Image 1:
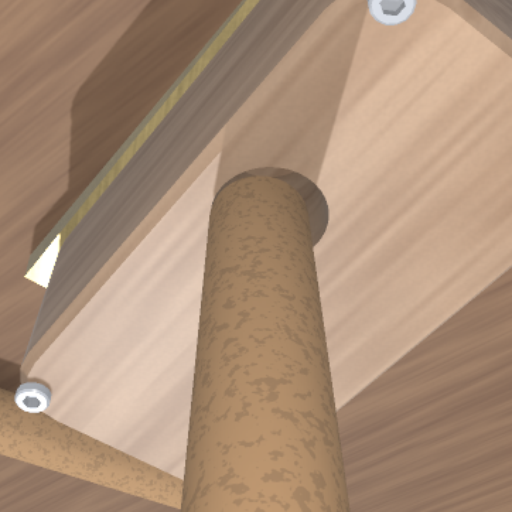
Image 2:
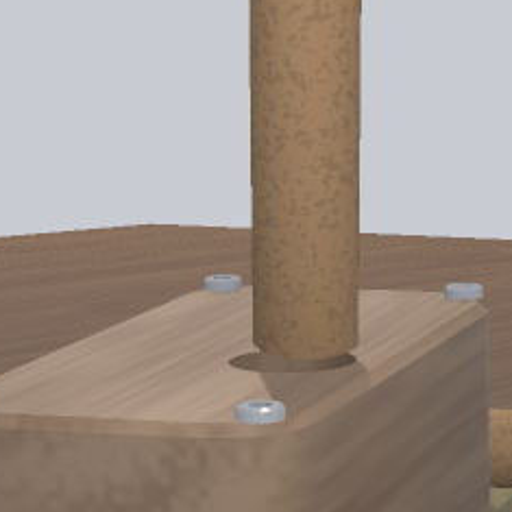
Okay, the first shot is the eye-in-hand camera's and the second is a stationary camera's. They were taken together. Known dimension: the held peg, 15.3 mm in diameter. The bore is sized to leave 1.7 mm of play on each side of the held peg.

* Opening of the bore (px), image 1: (269, 216)
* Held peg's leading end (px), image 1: (259, 221)
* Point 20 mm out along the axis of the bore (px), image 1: (269, 303)
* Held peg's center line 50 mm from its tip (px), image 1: (264, 451)
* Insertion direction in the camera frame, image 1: [0.00, -0.55, 0.83]
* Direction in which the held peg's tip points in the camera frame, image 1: [-0.02, -0.40, 0.91]
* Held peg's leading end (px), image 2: (305, 341)
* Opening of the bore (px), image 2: (292, 360)
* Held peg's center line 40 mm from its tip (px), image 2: (305, 68)
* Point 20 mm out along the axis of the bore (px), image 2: (287, 223)
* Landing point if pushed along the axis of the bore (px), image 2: (306, 361)
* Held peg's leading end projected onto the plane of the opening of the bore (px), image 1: (259, 209)
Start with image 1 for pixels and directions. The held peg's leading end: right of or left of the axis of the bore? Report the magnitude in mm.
Left, 1.6 mm
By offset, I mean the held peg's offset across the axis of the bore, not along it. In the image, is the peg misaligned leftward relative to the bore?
Yes
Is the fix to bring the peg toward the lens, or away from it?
Away from the lens, 1.3 mm.
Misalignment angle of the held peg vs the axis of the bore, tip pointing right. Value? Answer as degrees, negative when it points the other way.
-1
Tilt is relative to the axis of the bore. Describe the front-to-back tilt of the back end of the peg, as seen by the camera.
Leaning toward the camera
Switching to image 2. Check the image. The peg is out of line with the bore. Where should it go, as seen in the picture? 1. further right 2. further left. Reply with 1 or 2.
2
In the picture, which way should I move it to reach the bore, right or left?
left
